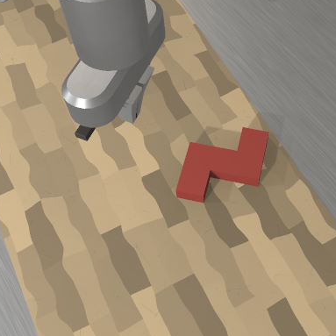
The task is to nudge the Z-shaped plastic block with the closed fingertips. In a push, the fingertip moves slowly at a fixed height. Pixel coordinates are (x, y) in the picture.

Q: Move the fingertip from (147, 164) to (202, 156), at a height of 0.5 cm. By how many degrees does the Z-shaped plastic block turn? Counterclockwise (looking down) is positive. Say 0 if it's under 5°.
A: -12

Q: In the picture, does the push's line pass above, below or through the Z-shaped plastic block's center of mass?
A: Above it

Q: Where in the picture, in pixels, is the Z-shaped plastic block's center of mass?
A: (223, 164)
